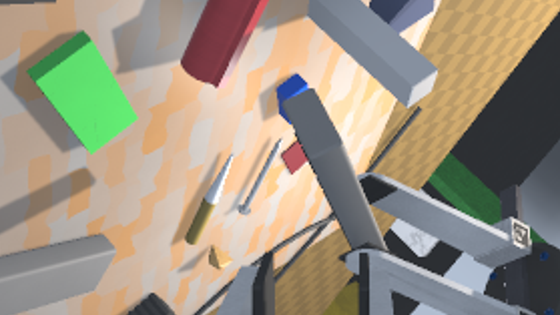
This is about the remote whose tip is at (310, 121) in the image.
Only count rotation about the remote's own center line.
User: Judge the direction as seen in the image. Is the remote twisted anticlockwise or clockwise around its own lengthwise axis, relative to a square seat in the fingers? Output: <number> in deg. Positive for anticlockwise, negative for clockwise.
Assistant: 26

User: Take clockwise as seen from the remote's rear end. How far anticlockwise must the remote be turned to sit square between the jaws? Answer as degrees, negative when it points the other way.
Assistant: 26

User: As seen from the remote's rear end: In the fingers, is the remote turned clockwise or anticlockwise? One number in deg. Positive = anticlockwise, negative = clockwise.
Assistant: -26

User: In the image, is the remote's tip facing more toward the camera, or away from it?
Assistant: Toward

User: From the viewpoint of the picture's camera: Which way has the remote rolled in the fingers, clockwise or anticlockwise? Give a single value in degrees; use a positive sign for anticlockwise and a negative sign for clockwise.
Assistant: 26
